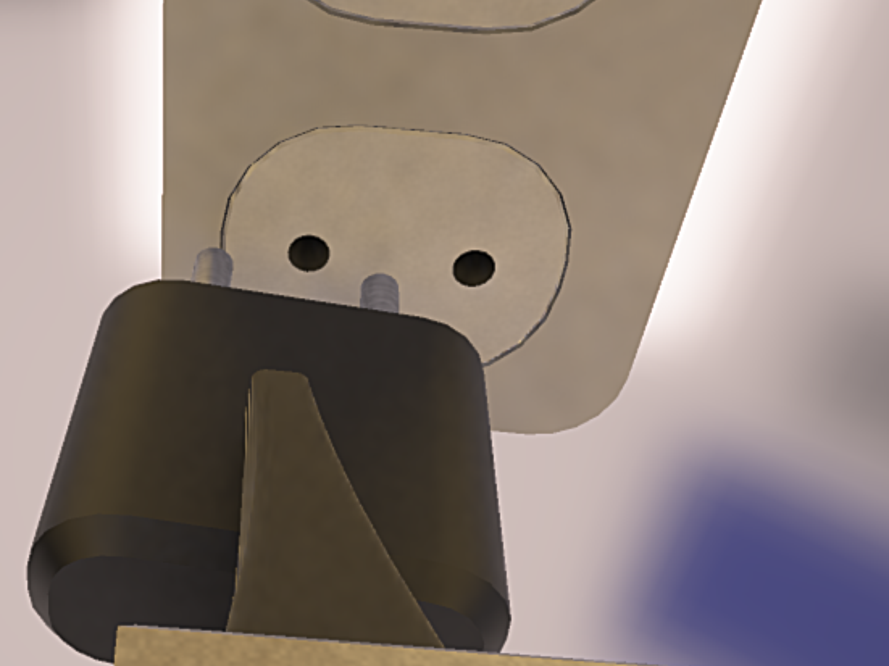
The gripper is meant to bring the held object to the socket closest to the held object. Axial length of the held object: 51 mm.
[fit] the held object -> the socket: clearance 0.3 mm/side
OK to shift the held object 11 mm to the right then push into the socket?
Not yet. Tilt the held object's rear end 4° toward the viewer, pivoting on its tip. Roll it 4° anticlockwise, as seen from its rear end. Then make that move, and push it straight in.
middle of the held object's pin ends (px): [297, 274]
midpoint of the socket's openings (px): [391, 261]
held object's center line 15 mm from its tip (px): [289, 356]
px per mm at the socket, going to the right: 8.8
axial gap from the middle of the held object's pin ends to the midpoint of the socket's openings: 3 mm
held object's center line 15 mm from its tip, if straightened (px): [290, 349]
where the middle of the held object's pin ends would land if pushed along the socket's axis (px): [298, 260]
